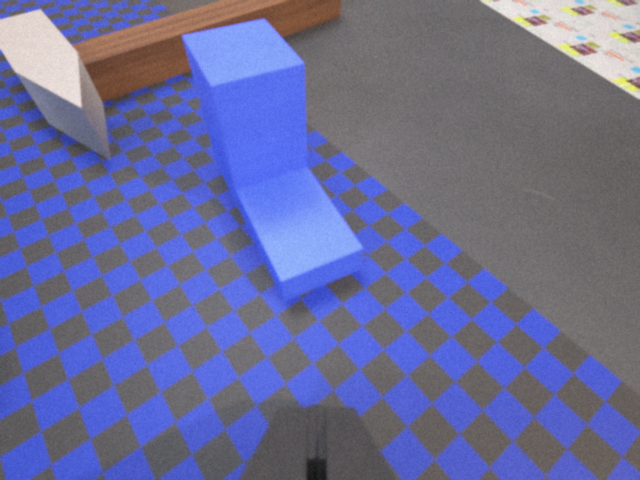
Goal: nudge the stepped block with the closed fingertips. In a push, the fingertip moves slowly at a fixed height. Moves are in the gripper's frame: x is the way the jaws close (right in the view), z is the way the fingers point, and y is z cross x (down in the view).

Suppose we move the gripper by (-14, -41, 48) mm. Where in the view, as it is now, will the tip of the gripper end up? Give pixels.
(276, 228)

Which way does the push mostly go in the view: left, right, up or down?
up

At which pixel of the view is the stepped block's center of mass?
(262, 146)

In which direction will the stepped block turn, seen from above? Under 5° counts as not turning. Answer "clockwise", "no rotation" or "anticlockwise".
no rotation
